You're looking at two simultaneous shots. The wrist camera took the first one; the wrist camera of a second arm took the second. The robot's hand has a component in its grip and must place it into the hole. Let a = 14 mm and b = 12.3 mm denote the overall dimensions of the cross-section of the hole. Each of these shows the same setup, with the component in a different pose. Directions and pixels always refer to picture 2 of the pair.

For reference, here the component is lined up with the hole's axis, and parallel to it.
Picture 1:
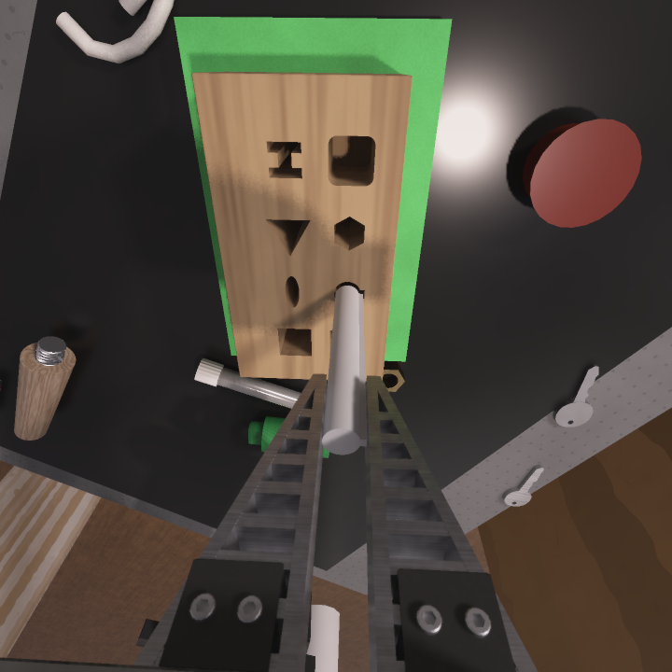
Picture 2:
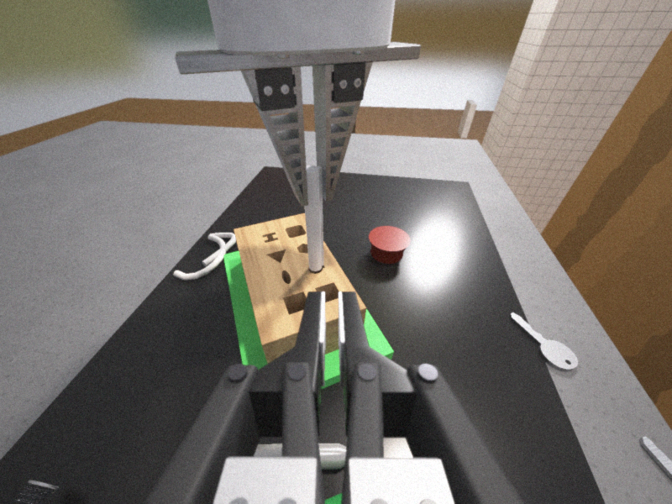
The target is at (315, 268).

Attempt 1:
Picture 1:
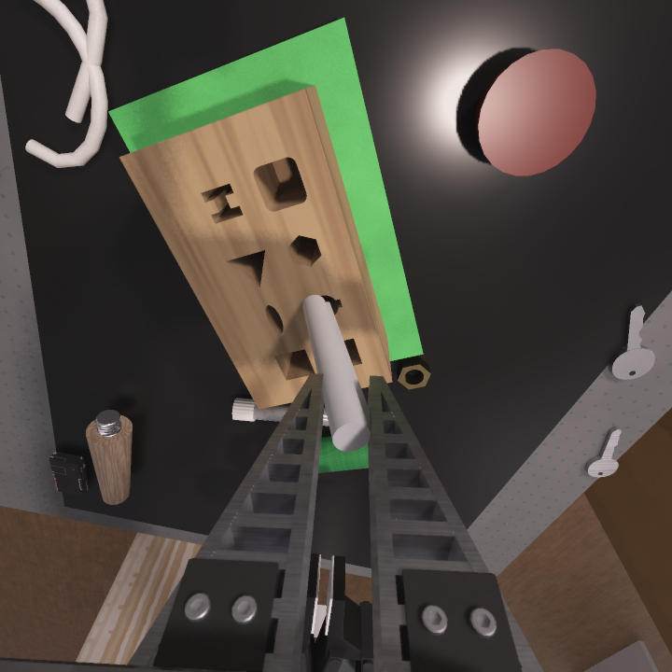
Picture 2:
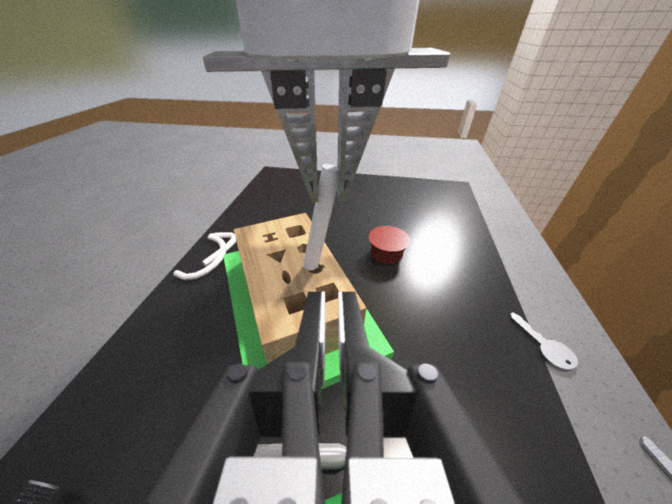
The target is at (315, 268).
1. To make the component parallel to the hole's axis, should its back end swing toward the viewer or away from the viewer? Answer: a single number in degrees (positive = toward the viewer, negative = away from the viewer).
3
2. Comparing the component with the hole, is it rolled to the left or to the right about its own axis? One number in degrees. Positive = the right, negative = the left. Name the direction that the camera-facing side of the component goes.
-18
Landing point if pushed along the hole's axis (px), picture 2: (309, 267)
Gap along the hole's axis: 1.7 mm

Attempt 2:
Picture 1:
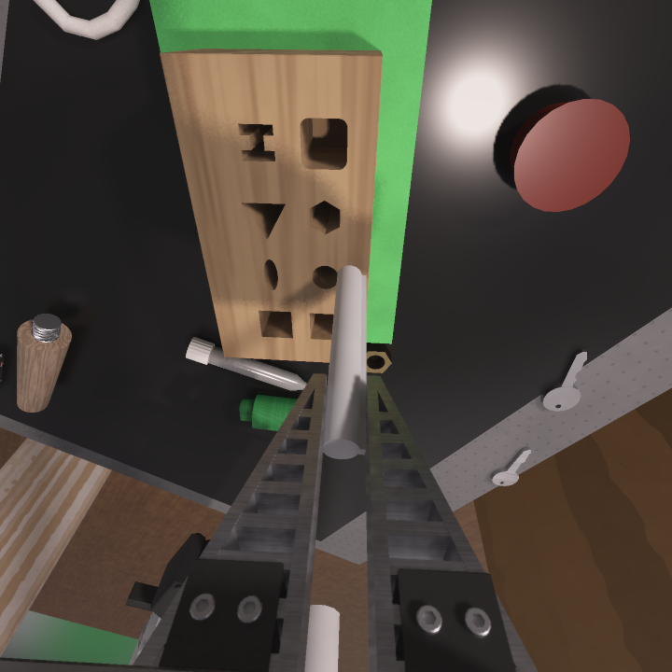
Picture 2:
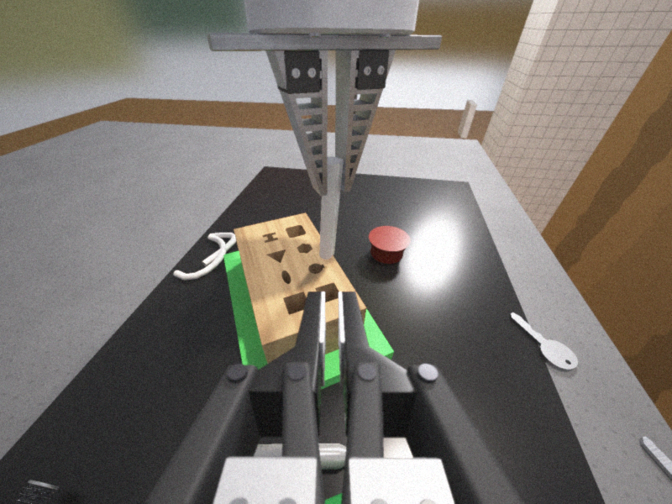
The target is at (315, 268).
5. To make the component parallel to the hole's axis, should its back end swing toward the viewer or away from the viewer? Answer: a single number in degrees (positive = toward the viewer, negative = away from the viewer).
-5
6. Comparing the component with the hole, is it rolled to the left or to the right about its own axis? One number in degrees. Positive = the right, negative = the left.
-7
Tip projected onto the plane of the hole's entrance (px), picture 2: (325, 260)
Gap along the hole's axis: 7.1 mm

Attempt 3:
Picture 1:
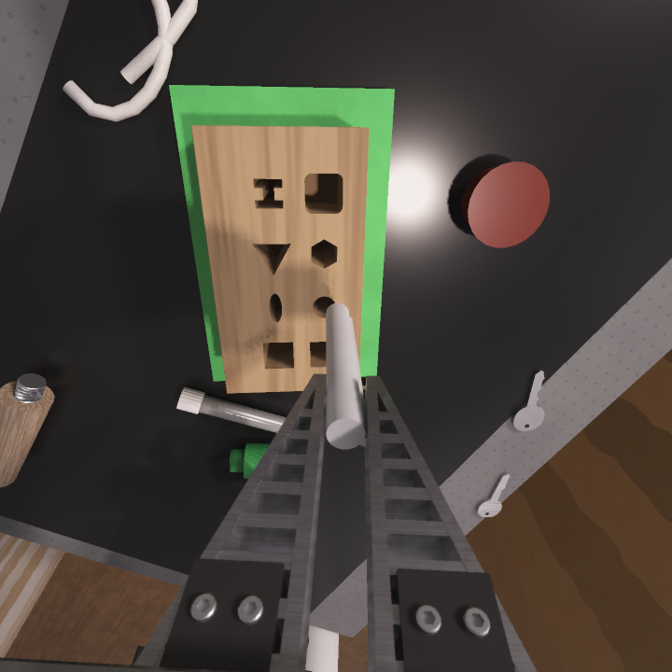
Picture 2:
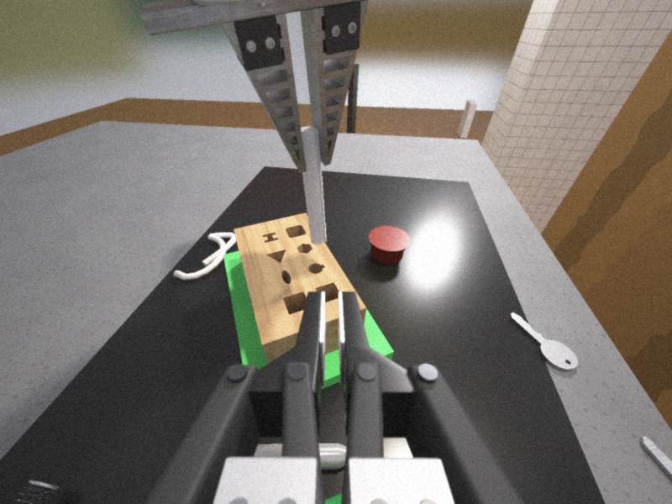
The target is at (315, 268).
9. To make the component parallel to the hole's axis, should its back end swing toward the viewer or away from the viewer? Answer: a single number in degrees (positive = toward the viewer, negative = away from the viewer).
-1
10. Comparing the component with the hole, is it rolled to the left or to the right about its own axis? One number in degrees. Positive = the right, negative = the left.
-29
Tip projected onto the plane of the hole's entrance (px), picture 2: (318, 262)
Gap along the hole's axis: 23.8 mm

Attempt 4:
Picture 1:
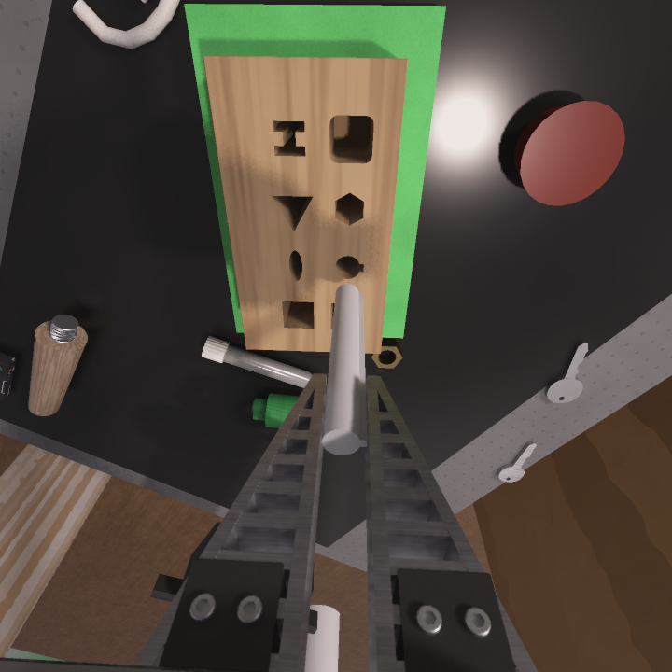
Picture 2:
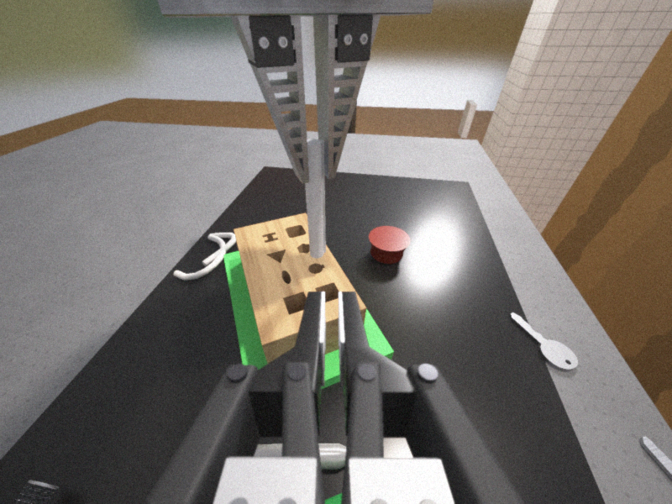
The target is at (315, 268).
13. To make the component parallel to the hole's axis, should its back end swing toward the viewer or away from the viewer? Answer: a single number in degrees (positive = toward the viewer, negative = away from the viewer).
0
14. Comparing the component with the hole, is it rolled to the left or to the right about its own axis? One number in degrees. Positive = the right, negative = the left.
0
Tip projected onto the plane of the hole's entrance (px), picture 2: (317, 271)
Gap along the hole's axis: 19.8 mm
